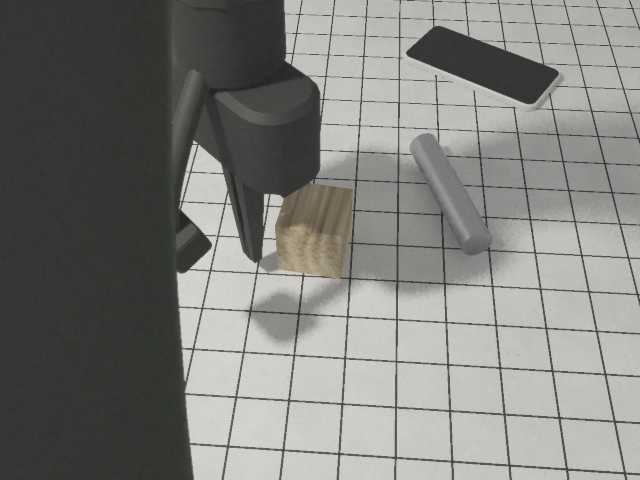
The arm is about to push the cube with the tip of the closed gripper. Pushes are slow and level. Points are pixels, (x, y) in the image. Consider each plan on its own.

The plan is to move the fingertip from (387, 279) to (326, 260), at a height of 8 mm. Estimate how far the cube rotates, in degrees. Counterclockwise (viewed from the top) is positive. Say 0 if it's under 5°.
-22

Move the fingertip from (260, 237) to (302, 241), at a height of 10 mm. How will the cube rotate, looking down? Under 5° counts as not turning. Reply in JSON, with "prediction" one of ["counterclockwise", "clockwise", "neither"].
{"prediction": "neither"}

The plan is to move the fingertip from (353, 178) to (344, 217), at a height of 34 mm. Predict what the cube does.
It slides, and turns clockwise by about 25° (seen from above).

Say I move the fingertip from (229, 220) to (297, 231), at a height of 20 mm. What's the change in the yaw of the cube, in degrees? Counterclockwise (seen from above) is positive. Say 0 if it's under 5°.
0

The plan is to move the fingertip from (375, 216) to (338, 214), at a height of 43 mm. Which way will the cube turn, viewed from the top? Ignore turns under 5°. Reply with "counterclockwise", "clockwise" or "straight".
straight

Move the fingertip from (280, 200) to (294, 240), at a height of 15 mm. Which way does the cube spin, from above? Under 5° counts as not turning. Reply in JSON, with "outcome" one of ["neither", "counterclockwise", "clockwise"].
{"outcome": "counterclockwise"}
